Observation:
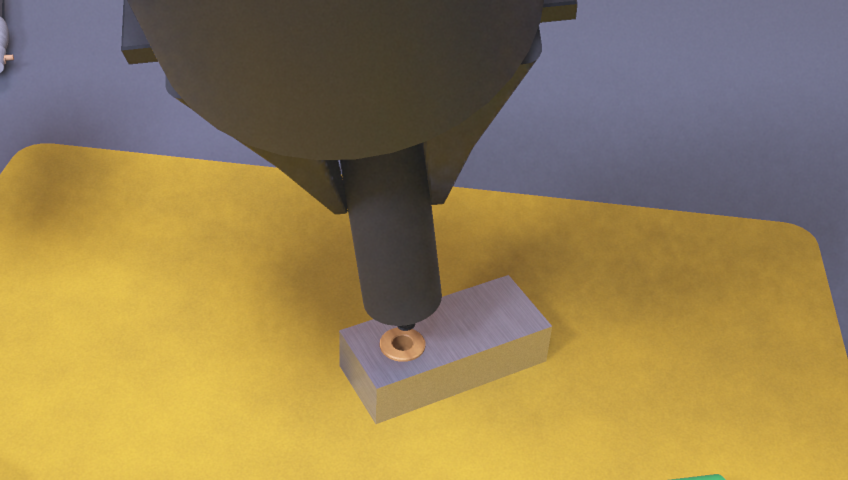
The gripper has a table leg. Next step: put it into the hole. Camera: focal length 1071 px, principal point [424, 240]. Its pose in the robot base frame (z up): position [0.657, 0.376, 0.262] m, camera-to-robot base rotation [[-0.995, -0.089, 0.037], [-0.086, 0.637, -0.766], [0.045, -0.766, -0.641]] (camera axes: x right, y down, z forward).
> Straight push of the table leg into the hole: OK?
No. Tilt the table leg's tail end 8° to the right, pivoting on its lower end. Move the table leg 0.9 mm to the left and 1.2 mm further from the camera. Then guide it straight in.
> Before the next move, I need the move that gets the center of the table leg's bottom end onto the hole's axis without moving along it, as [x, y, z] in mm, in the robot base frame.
[1.0, -1.2, 0.0]
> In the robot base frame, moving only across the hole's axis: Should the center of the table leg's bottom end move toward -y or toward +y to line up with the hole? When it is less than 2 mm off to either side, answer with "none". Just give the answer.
none
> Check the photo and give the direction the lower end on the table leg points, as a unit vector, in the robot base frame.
[-0.13, -0.01, -0.99]
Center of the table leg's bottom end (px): [406, 324]
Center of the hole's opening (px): [402, 342]
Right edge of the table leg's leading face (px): [415, 324]
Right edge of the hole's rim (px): [413, 342]
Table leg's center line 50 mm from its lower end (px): [388, 198]
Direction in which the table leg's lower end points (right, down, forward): [0.09, 0.76, 0.64]
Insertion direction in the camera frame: [-0.04, 0.77, 0.64]
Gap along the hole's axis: 9.0 mm
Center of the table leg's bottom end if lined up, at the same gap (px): [403, 322]
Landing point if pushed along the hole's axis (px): [405, 345]
